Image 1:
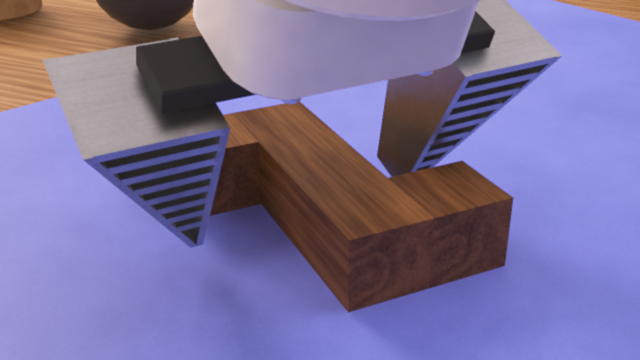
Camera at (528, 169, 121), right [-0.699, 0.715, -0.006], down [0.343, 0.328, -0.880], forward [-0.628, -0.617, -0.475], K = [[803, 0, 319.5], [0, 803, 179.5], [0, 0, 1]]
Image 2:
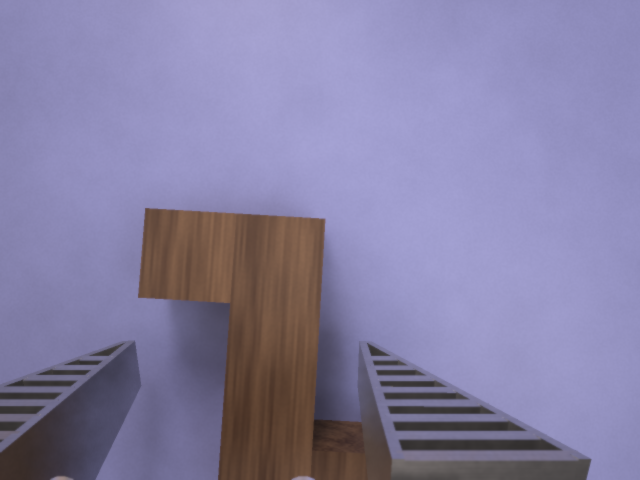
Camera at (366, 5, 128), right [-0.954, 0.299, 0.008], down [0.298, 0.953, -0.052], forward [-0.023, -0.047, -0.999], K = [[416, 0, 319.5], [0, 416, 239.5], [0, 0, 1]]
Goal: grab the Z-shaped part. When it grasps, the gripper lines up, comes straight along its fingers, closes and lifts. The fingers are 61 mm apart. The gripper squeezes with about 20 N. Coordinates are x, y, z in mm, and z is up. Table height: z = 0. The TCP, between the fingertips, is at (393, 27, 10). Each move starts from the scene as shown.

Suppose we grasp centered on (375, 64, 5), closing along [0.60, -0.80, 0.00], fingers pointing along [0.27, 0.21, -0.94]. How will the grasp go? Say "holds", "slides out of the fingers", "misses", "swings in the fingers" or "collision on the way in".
collision on the way in

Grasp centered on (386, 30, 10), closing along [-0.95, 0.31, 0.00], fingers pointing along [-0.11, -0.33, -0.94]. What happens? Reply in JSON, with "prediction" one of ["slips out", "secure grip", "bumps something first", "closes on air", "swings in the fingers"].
{"prediction": "secure grip"}

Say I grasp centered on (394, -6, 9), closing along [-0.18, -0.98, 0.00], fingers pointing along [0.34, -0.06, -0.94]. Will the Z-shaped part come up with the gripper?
No.

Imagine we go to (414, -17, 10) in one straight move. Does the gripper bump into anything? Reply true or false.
true

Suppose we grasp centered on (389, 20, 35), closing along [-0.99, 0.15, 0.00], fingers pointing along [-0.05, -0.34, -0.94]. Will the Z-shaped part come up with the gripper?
No.

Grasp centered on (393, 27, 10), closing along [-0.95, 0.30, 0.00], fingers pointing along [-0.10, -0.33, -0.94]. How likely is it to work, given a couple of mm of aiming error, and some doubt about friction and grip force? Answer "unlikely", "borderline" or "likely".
likely

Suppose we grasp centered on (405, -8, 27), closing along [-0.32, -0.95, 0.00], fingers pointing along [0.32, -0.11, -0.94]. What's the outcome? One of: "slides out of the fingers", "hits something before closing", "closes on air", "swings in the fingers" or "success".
closes on air
